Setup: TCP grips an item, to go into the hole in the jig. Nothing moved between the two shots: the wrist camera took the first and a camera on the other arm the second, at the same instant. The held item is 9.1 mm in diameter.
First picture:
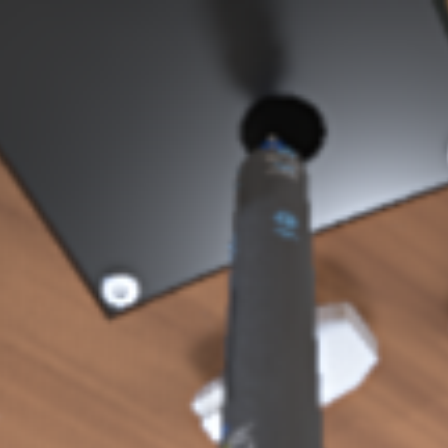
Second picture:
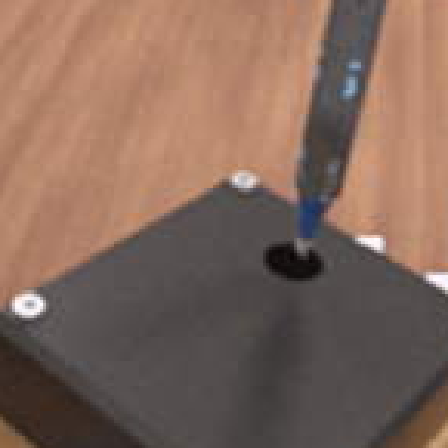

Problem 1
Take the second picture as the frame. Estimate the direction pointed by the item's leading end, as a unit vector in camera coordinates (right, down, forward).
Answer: [-0.13, 0.81, 0.58]
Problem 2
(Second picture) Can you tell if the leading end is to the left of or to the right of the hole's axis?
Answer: right
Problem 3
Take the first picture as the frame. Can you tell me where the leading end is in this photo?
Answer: (272, 141)
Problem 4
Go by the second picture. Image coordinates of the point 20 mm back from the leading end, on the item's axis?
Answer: (322, 164)
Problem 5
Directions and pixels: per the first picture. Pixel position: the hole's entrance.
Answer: (282, 131)
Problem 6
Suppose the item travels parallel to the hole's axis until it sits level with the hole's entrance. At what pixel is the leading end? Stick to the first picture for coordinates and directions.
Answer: (272, 134)
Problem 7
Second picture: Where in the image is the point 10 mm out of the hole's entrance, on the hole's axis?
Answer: (303, 219)
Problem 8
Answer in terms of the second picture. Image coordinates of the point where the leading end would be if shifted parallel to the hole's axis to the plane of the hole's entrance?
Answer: (298, 265)
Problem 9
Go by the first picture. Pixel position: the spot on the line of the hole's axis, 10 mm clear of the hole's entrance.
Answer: (283, 156)
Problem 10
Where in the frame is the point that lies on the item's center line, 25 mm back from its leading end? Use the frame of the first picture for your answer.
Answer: (272, 208)
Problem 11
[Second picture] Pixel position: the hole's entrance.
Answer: (293, 261)
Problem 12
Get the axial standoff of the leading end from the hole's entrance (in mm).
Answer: 3
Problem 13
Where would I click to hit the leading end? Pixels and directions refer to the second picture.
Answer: (301, 253)
